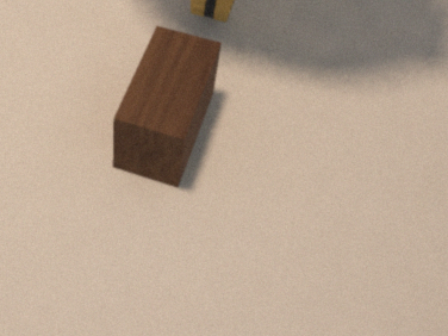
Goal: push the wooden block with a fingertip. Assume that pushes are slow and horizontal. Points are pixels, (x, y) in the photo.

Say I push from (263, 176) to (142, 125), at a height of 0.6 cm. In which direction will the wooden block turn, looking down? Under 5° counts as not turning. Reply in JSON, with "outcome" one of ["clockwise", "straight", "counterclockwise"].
{"outcome": "clockwise"}
